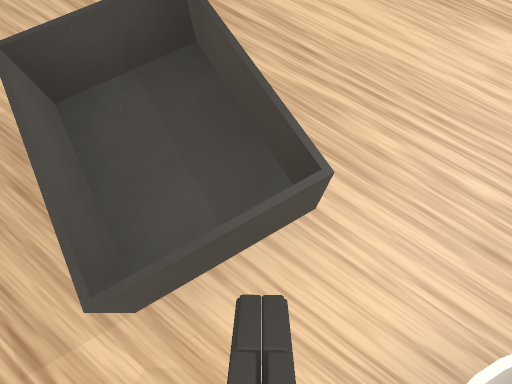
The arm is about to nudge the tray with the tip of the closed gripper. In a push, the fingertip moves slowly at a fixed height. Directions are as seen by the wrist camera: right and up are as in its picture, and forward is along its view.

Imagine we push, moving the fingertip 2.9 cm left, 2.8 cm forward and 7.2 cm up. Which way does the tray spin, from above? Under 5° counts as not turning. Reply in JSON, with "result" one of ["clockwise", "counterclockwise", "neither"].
{"result": "counterclockwise"}

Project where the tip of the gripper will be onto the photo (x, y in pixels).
[201, 145]

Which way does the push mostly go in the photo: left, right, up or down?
up
